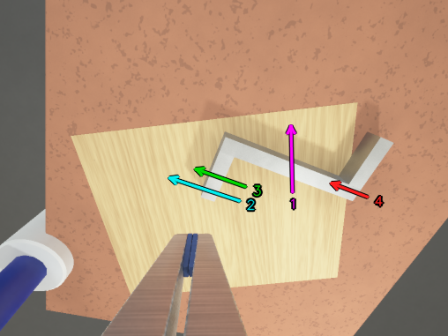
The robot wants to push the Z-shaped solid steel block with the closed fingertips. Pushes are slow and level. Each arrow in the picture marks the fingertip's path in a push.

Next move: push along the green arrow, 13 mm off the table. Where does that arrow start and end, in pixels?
From [245, 186] to [196, 169]

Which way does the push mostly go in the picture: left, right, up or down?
left

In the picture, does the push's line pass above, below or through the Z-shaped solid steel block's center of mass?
Below it

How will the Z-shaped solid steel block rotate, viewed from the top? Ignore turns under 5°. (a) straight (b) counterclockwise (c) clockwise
c
